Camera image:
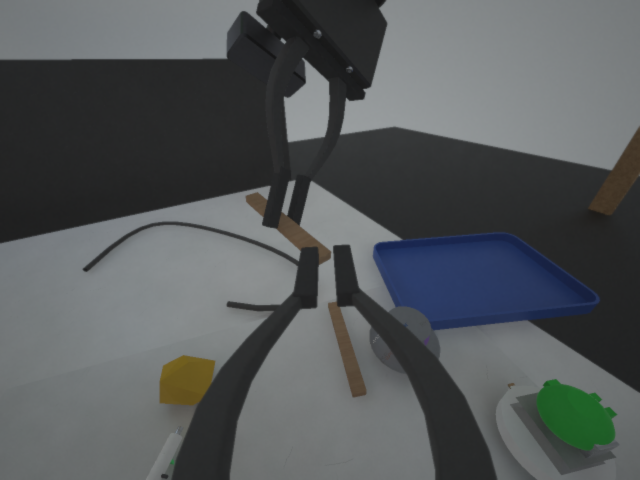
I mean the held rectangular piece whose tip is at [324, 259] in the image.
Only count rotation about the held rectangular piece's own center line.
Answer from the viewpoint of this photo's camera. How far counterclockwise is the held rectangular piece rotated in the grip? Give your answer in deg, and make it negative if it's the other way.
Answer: 31
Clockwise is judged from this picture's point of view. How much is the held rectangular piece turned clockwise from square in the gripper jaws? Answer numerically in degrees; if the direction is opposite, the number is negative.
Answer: -31
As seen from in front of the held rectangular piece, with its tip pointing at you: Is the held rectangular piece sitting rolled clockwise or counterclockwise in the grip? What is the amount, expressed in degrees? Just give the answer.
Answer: counterclockwise, 31 degrees
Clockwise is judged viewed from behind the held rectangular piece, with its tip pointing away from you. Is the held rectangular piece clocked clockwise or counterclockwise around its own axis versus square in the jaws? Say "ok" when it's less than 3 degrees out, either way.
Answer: clockwise
